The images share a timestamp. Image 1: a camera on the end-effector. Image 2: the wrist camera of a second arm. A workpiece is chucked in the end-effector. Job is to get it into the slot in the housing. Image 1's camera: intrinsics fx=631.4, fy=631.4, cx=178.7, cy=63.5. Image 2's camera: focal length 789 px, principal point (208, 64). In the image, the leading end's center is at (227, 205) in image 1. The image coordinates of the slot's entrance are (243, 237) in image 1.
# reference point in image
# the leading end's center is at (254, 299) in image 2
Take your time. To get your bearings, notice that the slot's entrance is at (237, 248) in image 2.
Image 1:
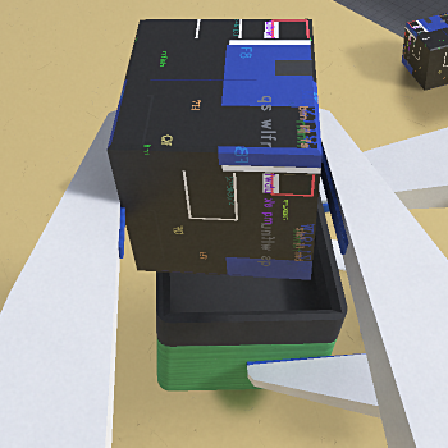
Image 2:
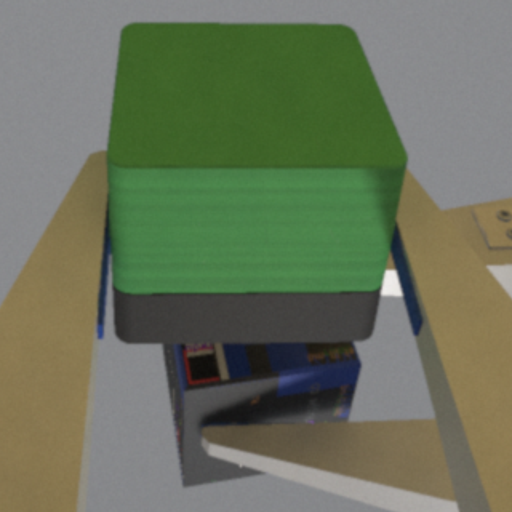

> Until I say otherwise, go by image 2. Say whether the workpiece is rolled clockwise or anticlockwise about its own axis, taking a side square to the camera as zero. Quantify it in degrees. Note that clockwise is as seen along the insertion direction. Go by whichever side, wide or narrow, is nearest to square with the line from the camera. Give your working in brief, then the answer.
Across its leading end, its midline runs from (174, 310) to (332, 289)
Square to the camera, that would run from (175, 290) to (335, 309)
So it's rolled about 17° clockwise
Final answer: clockwise, 17°
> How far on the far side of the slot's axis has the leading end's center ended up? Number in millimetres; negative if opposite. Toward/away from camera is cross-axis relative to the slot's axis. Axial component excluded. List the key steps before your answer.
Image 2: leading end at (254, 299), slot at (237, 248)
Image 1: leading end at (227, 205), slot at (243, 237)
Let g be the gap along the axis, d the offset away from image 2's camera, and s the offset to the right in image 2
s ≈ 4.9 mm
In image 2 it looks 11.7 mm out along the axis: 0.72 g - 0.69 d + 0.01 s = 11.7
In image 1 it looks -5.3 mm across the axis (right is positive): -0.94 d + 0.35 s = -5.3
Solving: g = 23.3 mm, d = 7.5 mm
Final answer: 7.5
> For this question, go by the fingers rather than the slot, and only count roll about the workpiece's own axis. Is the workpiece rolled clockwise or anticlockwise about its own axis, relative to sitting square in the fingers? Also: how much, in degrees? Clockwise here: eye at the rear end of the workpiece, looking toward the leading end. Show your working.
Across its leading end, its midline runs from (174, 310) to (332, 289)
Square in the fingers, that would run from (174, 300) to (334, 298)
So it's rolled about 8° clockwise
Final answer: clockwise, 8°
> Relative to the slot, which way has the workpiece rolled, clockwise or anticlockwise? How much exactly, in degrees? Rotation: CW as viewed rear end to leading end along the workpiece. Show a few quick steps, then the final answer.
Across its leading end, its midline runs from (174, 310) to (332, 289)
Matched to the slot, that would run from (174, 300) to (334, 298)
So it's rolled about 8° clockwise
Final answer: clockwise, 8°
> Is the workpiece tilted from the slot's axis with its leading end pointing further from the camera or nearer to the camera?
nearer
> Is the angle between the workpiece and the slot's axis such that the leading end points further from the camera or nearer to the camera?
nearer
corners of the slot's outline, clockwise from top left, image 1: (168, 179), (304, 177), (333, 306), (170, 309)
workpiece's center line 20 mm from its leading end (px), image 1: (223, 154)
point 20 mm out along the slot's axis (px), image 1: (249, 194)
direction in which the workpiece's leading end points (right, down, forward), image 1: [0.09, 0.75, 0.66]
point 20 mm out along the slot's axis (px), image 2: (232, 312)
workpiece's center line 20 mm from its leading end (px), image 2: (250, 347)
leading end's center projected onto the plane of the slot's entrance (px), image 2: (260, 226)
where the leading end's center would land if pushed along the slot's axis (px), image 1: (221, 255)
